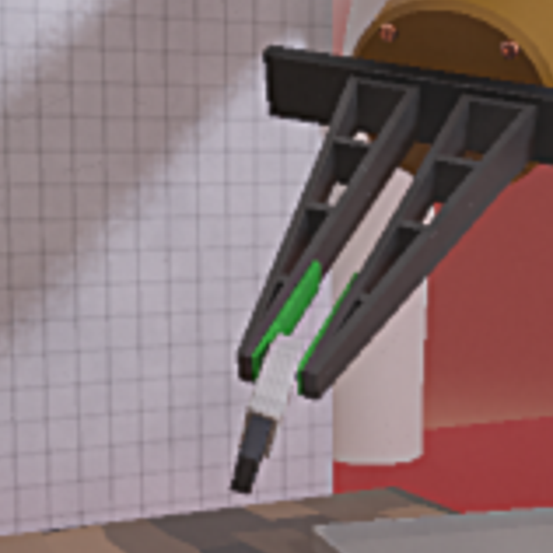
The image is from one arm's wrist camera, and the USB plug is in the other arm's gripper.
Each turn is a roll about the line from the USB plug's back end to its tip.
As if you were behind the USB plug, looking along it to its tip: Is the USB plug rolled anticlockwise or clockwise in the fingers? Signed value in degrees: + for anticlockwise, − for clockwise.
13.9
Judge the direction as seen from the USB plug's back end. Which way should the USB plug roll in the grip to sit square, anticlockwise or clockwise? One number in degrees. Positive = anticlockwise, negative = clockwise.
-13.9
